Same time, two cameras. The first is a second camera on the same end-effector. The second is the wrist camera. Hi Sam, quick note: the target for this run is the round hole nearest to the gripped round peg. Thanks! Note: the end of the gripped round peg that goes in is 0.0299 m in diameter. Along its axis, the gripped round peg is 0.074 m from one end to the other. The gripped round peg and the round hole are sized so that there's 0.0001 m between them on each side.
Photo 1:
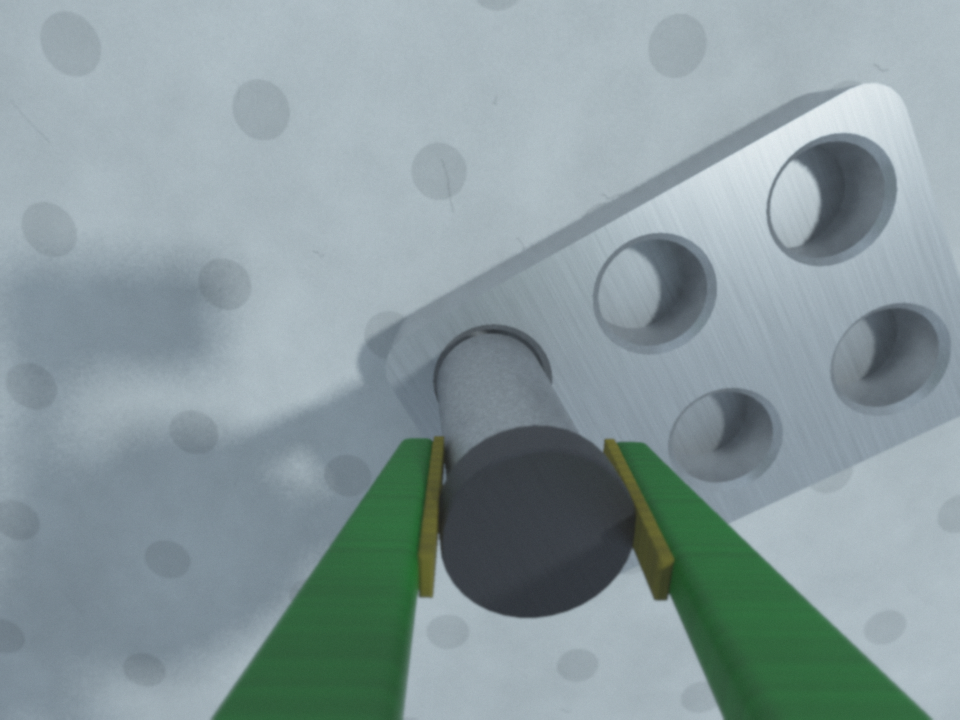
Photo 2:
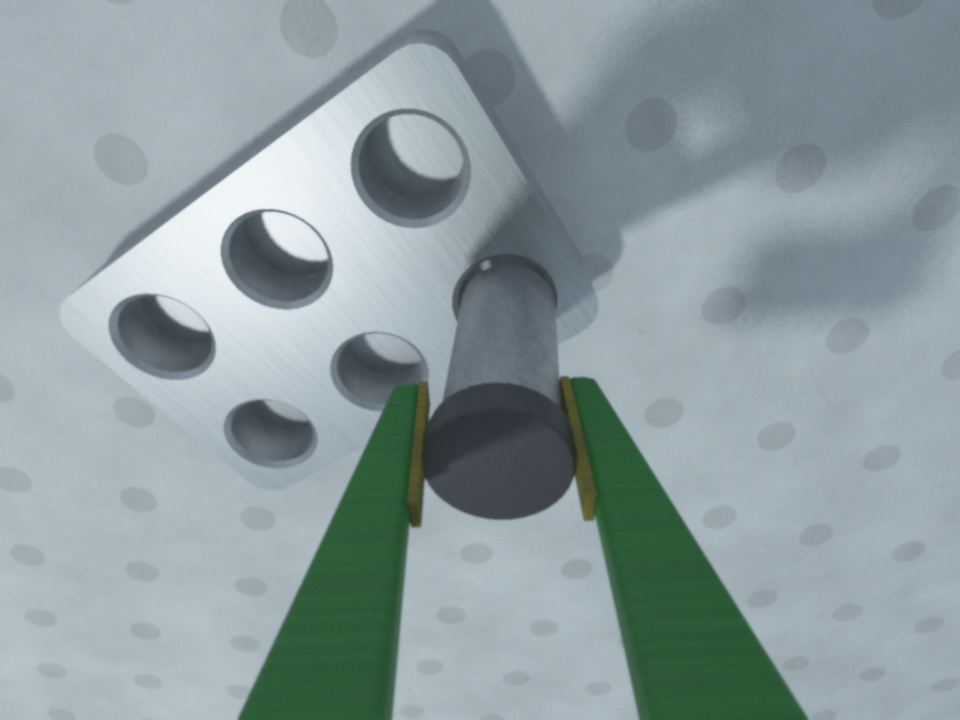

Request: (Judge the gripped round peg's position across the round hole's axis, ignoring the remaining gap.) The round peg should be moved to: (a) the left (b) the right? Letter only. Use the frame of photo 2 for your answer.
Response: a
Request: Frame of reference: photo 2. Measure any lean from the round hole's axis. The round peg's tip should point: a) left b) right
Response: a
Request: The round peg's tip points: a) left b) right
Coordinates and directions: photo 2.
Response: b
